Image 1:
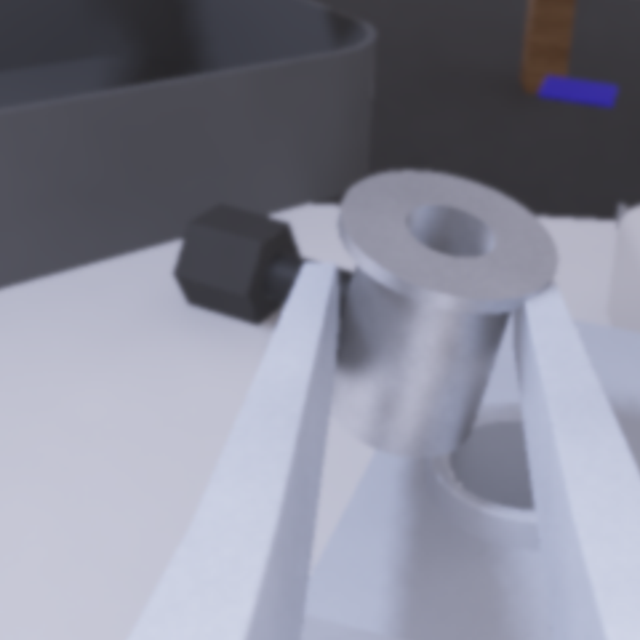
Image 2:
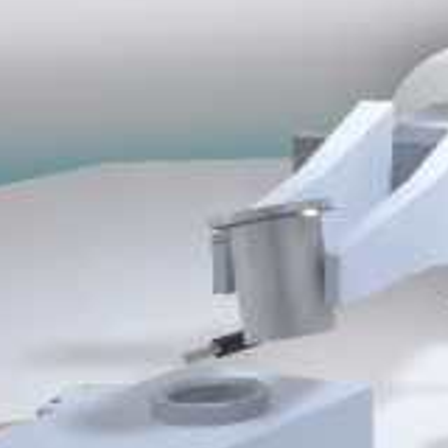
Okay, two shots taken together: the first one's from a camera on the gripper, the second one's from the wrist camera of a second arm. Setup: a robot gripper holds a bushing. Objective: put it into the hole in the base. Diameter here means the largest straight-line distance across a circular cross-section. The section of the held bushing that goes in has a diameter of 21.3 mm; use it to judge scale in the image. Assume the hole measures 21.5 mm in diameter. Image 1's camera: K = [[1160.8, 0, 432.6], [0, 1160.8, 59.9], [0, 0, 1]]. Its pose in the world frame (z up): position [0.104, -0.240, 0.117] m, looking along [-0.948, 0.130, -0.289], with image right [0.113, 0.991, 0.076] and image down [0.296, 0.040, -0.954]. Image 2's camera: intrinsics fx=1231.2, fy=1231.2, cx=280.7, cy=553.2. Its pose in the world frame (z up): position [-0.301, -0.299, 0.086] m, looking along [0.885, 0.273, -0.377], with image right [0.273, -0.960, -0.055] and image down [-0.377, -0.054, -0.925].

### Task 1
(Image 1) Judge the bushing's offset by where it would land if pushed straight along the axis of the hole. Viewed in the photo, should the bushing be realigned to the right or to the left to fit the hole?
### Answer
Right

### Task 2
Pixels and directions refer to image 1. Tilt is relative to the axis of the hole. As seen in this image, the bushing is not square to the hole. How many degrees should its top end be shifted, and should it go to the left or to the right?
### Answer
10.0 degrees, to the left

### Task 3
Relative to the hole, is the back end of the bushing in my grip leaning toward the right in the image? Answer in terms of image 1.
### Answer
Yes

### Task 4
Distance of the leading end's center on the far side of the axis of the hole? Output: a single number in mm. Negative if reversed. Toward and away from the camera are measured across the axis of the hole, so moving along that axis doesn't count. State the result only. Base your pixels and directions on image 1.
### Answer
-8

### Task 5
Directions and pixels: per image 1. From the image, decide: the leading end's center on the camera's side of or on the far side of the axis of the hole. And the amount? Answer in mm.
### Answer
8 mm to the camera's side

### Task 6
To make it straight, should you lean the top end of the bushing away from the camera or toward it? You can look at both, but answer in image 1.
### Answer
away
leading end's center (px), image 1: (400, 401)
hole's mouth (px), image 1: (523, 455)
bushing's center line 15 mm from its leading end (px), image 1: (426, 313)
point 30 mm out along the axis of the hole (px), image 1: (544, 270)
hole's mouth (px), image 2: (209, 389)
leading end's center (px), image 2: (291, 336)
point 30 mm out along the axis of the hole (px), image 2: (199, 259)
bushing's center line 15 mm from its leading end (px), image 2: (280, 269)
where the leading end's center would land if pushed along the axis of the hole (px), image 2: (294, 386)
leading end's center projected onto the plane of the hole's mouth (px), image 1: (394, 474)

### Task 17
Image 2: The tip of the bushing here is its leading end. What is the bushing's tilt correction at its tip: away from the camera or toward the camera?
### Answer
The tip needs 9.9° away from the camera.

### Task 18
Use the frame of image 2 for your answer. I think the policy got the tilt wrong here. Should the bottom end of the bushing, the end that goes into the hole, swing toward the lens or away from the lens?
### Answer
away

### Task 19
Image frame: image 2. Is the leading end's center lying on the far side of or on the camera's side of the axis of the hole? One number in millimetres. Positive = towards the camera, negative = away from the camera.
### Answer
+2

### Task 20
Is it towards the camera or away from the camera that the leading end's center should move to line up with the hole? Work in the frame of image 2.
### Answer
away
